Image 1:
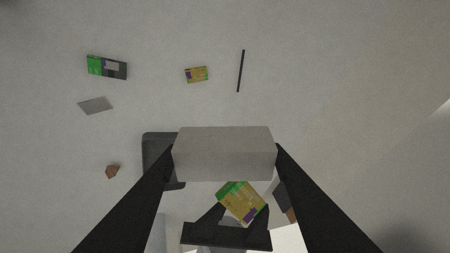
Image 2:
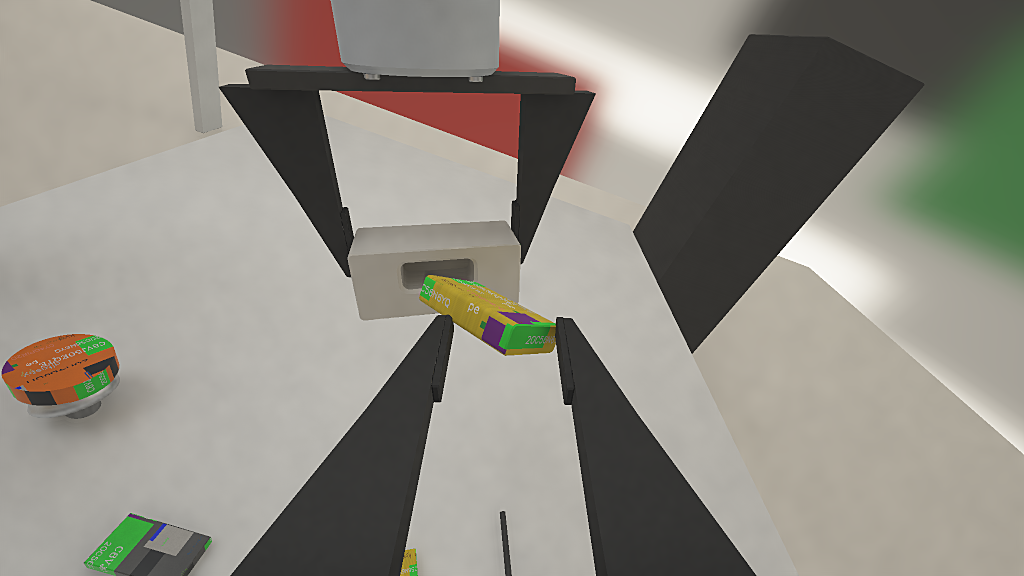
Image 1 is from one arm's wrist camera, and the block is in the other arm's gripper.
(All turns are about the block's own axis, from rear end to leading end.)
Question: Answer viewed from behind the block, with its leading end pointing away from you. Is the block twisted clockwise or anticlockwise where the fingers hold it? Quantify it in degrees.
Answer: Clockwise, 27 degrees

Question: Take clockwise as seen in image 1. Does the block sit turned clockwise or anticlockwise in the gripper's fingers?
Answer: Anticlockwise

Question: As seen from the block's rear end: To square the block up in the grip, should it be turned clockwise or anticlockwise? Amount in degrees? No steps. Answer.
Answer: Anticlockwise, 27 degrees

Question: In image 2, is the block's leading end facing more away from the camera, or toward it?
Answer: Away
